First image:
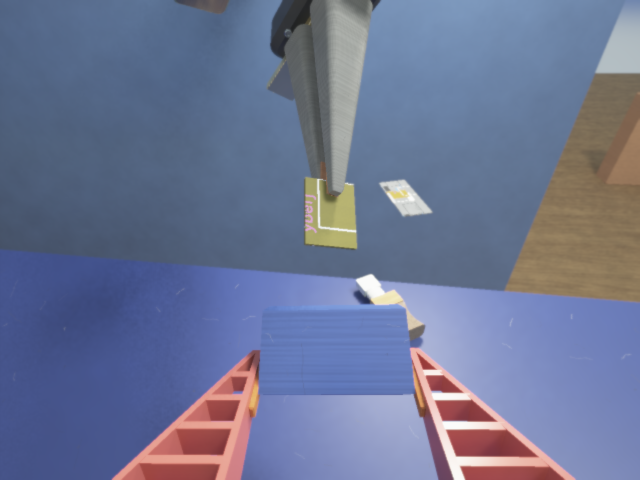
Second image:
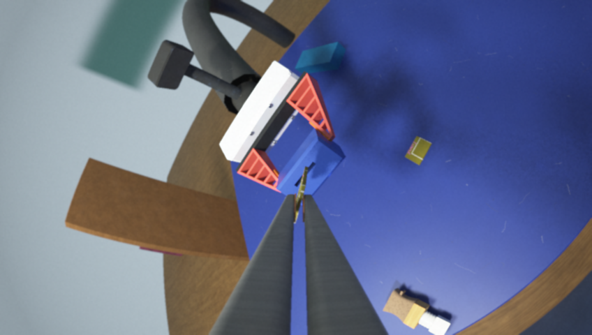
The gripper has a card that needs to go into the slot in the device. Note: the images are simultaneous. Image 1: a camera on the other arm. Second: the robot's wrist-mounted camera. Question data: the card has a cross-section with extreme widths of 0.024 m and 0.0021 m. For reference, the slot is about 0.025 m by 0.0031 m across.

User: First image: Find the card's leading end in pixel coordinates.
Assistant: (331, 247)

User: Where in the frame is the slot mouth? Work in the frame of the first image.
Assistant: (340, 310)

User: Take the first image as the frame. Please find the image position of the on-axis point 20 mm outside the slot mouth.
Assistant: (338, 265)

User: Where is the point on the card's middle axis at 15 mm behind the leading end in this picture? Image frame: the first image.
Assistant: (330, 215)

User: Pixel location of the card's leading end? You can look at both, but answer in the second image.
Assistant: (302, 182)

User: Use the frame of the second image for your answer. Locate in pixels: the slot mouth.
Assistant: (304, 174)

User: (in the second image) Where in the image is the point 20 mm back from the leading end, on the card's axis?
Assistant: (300, 195)

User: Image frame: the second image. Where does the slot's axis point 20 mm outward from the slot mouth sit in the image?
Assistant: (305, 185)

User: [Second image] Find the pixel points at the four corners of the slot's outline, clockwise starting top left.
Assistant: (312, 161), (316, 163), (297, 187), (294, 185)

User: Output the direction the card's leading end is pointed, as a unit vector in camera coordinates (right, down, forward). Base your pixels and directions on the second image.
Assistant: [0.07, -0.31, 0.95]

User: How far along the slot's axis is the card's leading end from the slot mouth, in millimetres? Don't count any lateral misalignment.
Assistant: 26.5 mm

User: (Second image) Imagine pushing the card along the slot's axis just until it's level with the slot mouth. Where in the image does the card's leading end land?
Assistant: (301, 168)

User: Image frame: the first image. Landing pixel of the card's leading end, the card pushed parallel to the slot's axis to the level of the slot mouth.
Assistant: (332, 307)

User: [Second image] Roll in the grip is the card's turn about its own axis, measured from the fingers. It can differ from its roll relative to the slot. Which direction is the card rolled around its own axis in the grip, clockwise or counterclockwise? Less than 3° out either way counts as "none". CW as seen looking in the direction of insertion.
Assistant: Clockwise

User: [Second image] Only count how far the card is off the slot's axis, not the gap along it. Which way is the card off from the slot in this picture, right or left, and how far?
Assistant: Left, 2.1 mm

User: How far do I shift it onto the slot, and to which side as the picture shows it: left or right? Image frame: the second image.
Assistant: 2.1 mm to the right

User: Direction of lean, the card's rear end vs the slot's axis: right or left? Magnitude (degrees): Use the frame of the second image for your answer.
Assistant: 4° left

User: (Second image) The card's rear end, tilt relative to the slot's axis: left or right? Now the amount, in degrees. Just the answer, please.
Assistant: 4° left

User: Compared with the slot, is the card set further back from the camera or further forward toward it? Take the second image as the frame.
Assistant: Further forward

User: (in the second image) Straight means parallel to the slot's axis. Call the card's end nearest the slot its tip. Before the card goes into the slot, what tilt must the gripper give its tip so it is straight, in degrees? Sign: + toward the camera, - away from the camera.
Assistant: +3°

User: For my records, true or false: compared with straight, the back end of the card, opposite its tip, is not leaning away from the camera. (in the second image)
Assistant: True

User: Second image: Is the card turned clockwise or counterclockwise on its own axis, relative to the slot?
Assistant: Counterclockwise

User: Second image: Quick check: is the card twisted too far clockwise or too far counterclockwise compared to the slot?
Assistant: counterclockwise

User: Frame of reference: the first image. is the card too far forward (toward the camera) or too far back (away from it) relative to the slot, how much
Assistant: too far forward, 5.2 mm

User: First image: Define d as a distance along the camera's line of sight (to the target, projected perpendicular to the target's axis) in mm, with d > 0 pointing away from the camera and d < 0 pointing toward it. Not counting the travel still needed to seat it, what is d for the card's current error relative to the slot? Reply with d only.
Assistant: -5.2

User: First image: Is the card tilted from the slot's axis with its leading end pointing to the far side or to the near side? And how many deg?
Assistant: 5° to the far side

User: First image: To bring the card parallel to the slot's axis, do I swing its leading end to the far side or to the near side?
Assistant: Near side

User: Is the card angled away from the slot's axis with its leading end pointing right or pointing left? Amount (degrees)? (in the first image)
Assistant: 0°
